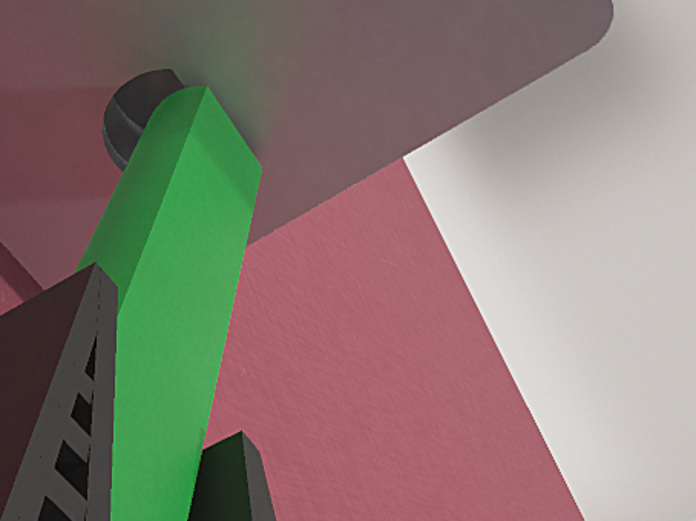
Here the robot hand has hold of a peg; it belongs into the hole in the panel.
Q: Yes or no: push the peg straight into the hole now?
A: No. Swing the peg's tail end 7.7 deg right and 4.8 deg away from the camera, pivoting on its leading end. Move the peg 6 mm left and 1 mm toward the camera. Then guide it straight in.
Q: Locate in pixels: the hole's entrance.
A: (169, 131)
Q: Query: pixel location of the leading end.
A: (206, 144)
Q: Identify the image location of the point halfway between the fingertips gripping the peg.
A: (121, 393)
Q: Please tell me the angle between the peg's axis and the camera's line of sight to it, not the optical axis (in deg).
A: 22.6 deg
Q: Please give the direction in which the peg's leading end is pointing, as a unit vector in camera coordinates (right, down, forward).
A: [0.09, -0.43, 0.90]
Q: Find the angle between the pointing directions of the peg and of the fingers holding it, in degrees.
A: 8.3 deg
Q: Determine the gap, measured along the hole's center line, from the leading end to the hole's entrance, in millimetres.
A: 2 mm
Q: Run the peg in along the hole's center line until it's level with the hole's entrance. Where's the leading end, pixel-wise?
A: (205, 139)
